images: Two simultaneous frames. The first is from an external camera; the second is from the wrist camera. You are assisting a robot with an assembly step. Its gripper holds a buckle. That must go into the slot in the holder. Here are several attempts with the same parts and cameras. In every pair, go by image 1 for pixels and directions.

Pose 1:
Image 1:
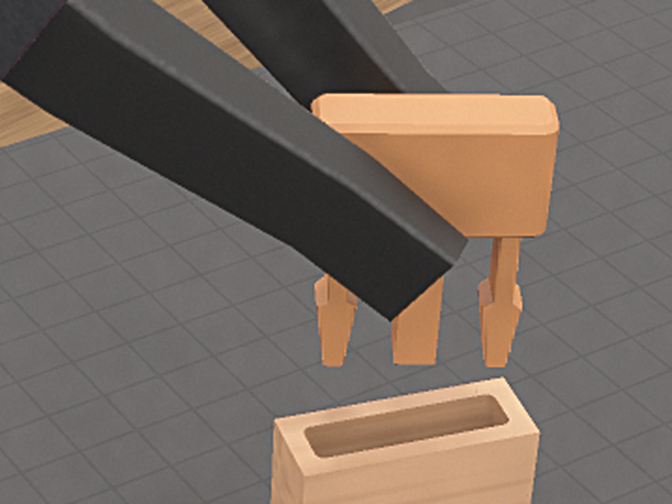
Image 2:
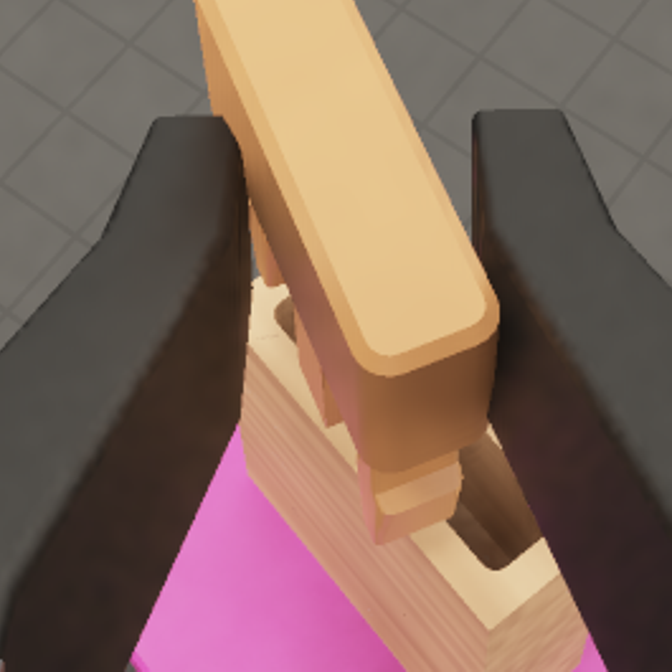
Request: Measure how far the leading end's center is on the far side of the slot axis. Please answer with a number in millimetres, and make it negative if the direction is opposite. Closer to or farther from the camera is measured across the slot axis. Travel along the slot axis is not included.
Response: +5.4

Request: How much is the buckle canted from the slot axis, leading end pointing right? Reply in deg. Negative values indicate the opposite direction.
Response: 0

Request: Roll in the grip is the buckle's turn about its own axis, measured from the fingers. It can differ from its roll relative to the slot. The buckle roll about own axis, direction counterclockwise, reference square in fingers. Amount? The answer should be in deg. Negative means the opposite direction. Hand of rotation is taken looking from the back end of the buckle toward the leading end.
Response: +21

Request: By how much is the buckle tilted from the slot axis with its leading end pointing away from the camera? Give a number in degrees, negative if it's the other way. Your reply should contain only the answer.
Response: 0
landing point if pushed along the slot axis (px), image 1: (408, 405)

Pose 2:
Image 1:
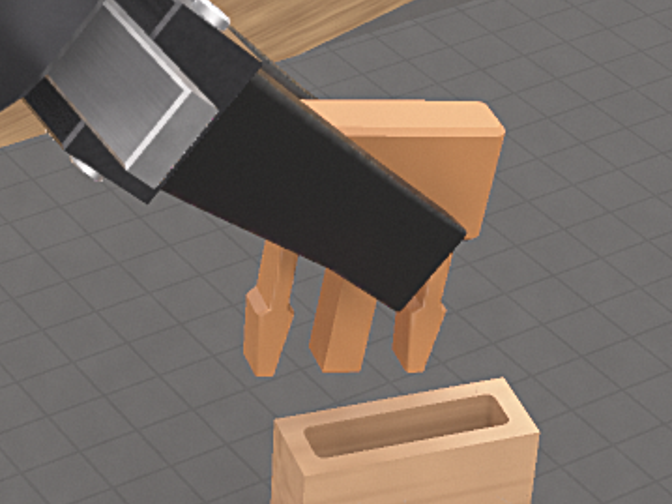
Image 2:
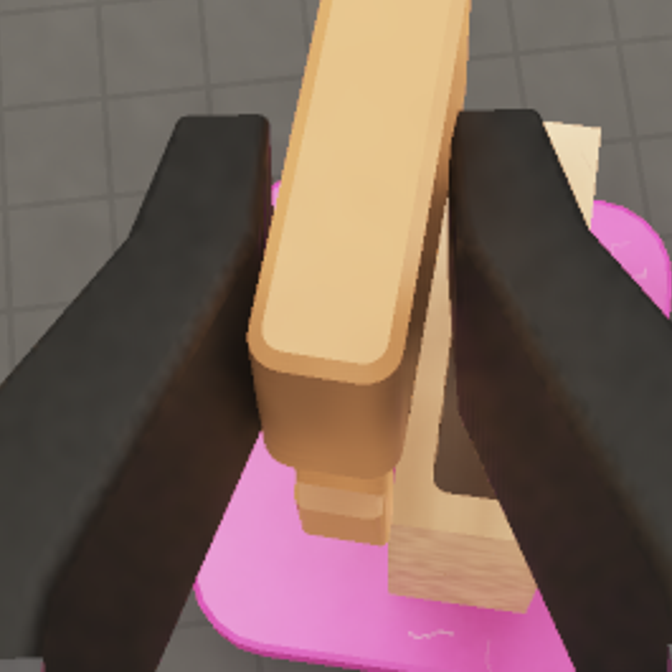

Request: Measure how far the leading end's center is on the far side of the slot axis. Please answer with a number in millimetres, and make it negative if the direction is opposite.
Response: +6.0

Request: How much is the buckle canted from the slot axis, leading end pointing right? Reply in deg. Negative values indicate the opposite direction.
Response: -8

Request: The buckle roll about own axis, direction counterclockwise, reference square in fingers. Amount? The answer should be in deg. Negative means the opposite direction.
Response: -11

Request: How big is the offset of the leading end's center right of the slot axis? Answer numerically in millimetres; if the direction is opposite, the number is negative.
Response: -12.3

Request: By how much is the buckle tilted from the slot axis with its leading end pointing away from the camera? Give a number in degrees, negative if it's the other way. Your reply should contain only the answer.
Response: -5
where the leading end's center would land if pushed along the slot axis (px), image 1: (331, 397)

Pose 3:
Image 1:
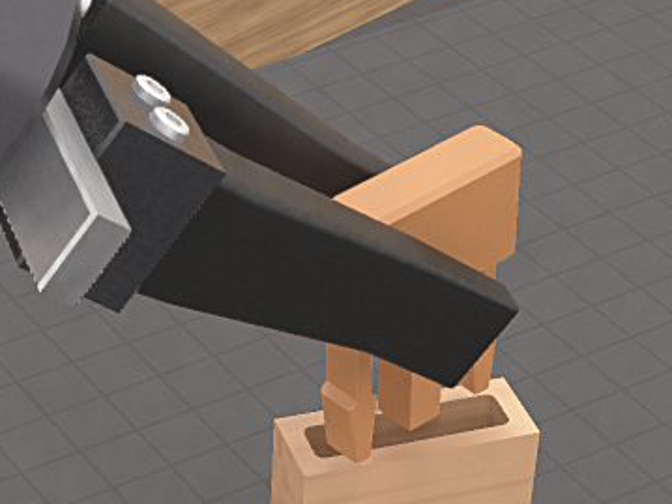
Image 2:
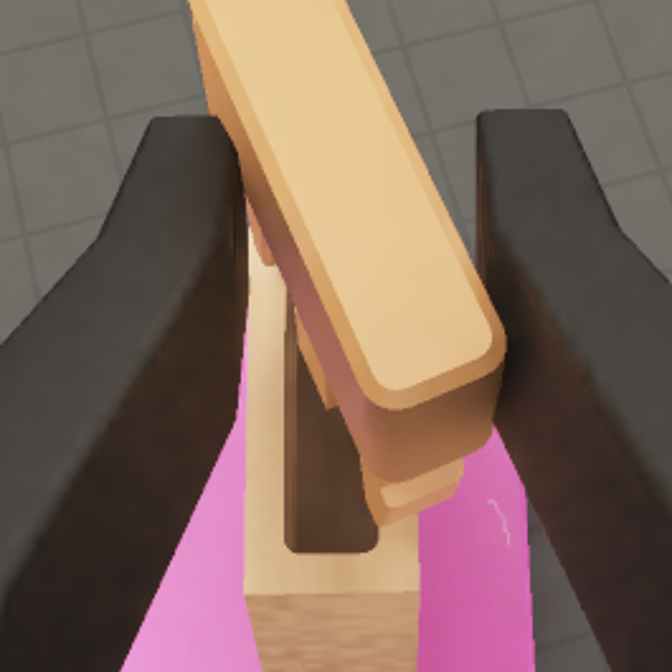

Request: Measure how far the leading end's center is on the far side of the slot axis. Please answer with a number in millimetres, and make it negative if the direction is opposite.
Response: -2.1

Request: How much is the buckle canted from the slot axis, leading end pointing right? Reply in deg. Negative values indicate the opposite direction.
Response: +2

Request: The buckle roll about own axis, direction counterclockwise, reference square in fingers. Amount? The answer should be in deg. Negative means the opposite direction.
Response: +22

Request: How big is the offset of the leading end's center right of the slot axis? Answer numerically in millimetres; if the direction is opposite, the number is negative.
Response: +0.2

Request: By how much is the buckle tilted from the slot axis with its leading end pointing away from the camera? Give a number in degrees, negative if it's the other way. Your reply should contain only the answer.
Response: +1
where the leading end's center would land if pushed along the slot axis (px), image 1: (406, 433)
